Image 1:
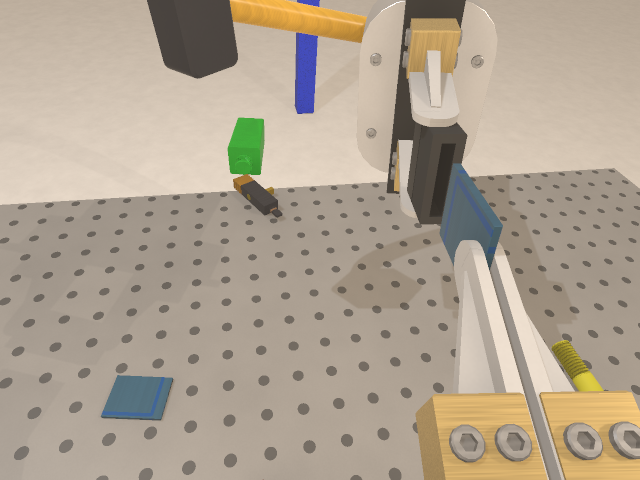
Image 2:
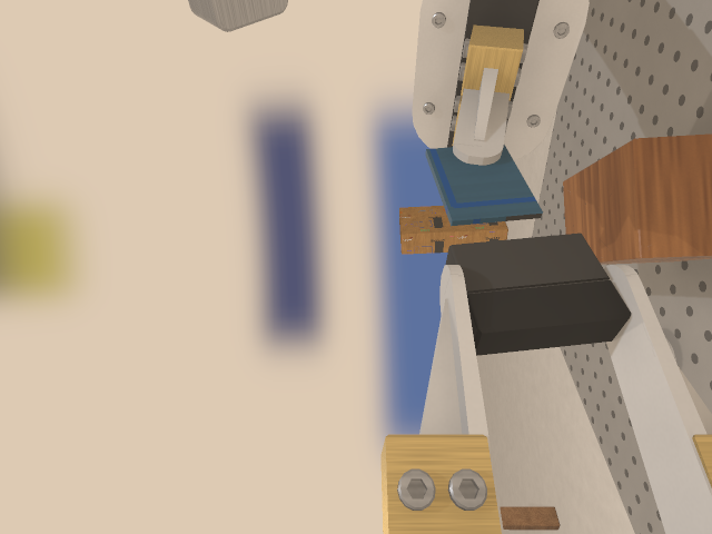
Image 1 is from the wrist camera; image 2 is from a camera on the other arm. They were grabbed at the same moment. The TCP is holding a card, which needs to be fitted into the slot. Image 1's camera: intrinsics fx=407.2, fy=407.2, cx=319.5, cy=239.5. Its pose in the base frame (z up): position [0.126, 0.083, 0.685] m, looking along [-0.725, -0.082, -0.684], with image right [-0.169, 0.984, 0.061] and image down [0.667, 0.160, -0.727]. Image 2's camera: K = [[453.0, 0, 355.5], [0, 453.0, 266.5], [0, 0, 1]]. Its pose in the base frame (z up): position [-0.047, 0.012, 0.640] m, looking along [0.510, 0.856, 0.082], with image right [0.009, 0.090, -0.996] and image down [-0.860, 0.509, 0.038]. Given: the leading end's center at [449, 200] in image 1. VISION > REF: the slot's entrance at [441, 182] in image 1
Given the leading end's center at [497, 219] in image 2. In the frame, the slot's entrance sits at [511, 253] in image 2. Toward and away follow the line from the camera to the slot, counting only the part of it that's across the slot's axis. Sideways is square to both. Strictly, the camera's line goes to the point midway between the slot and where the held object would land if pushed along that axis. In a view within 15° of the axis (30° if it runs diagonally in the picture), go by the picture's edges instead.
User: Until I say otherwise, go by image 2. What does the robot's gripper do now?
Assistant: It's lined up and straight, so push it straight in.
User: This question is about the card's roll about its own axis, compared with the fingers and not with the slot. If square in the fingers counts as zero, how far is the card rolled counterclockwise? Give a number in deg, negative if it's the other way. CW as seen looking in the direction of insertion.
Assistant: 0
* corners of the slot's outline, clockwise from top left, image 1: [441, 143], [456, 143], [441, 216], [429, 216]
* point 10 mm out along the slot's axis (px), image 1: [450, 197]
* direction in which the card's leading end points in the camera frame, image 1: [-0.01, -0.58, 0.81]
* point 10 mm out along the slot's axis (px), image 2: [498, 225]
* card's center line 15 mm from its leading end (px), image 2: [480, 183]
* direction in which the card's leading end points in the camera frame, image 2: [0.11, 0.75, -0.66]
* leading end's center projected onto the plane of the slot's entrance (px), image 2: [512, 251]
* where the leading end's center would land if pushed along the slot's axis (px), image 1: [439, 182]
